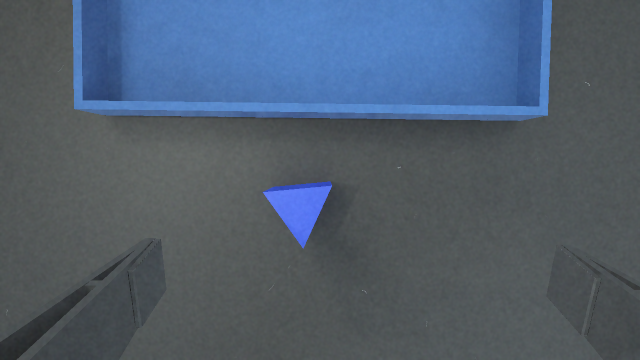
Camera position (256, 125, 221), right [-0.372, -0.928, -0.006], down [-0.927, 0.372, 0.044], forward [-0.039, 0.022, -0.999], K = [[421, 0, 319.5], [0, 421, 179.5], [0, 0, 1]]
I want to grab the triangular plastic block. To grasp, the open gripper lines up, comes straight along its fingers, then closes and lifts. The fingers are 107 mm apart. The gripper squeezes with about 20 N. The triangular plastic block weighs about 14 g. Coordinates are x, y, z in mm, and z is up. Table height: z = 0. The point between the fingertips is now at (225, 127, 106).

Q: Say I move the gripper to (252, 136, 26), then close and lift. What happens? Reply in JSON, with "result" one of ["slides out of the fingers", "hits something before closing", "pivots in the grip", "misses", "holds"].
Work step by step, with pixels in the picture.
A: Open fingertips: (189, 176) and (420, 180)
Their height above the table: 26 mm
Way in: clear.
The fingers overlap it by 15 mm from their tips.
Width at the pads: 29 mm
Once gripped, the pads press on it head-on.
Weight: about 14 g
Center of mass: (301, 204)
The pads can hold that.
Answer: {"result": "holds"}

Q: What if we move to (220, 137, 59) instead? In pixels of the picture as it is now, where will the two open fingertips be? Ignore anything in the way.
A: (190, 257) and (465, 262)

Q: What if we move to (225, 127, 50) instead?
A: (215, 231) and (477, 235)

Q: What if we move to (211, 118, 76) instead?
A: (237, 273) and (544, 278)

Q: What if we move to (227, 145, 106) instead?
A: (102, 283) and (487, 290)

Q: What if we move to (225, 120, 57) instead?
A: (228, 228) and (500, 232)

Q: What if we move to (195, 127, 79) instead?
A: (227, 328) and (540, 333)

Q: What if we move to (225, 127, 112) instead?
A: (155, 270) and (563, 276)
